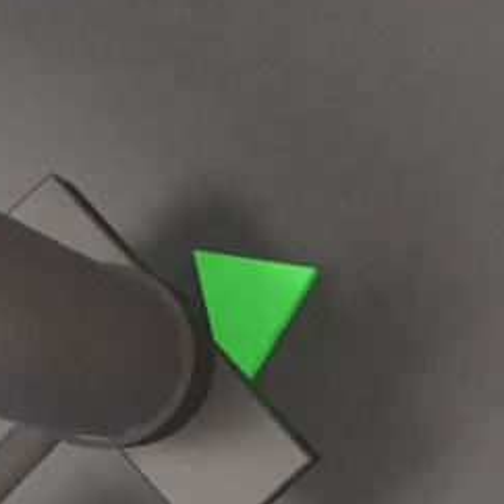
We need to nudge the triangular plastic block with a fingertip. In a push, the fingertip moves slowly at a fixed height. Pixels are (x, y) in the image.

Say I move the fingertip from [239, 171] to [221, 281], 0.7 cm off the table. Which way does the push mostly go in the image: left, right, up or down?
down

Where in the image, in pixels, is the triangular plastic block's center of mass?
[248, 309]

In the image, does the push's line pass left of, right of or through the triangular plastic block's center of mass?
Left of it

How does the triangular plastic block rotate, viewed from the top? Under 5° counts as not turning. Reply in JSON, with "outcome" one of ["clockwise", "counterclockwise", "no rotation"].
{"outcome": "counterclockwise"}
